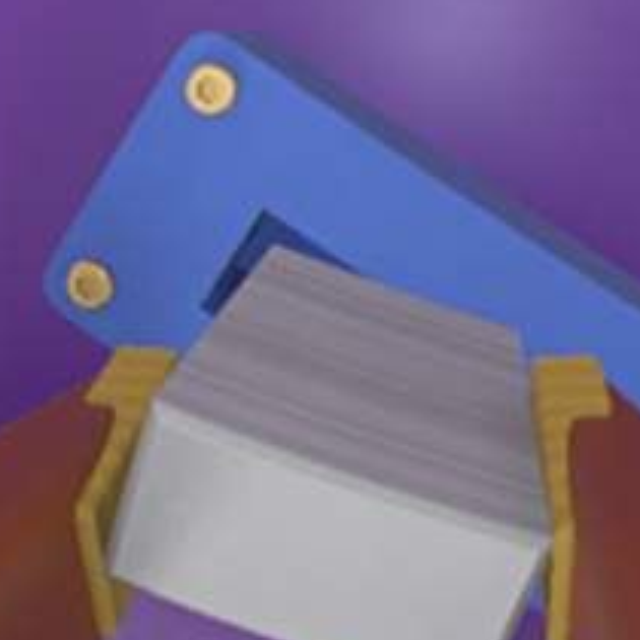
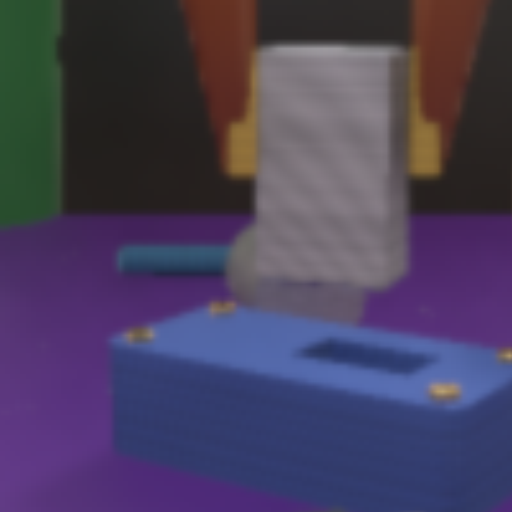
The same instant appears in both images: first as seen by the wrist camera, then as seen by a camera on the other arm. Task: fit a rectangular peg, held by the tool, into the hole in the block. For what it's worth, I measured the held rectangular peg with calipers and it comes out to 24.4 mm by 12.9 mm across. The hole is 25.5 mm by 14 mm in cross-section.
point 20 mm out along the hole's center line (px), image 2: [367, 251]

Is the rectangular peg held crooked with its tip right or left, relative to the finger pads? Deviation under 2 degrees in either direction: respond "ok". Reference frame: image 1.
ok
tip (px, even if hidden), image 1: [374, 346]
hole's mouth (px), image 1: [326, 322]

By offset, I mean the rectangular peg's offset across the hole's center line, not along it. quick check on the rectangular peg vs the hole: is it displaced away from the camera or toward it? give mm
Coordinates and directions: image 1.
toward the camera, 4 mm

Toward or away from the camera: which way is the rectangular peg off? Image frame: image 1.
Toward the camera
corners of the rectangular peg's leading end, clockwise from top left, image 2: [263, 281], [285, 269], [400, 278], [382, 291]

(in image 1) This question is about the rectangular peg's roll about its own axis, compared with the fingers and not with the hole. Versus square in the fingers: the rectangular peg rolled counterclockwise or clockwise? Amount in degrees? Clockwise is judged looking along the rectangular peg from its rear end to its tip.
clockwise, 20 degrees
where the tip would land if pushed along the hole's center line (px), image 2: [331, 359]
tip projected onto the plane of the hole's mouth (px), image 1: [385, 303]
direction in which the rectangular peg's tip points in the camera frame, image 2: [-0.02, 0.98, 0.20]
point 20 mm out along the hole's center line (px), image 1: [299, 384]
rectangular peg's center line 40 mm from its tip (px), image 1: [323, 552]
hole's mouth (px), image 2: [366, 356]

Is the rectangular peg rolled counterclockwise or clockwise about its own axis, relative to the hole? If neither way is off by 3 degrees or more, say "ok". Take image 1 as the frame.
counterclockwise

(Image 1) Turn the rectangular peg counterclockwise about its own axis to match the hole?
no
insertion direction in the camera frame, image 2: [-0.02, 0.98, 0.20]
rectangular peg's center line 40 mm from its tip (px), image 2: [334, 61]
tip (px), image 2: [332, 280]
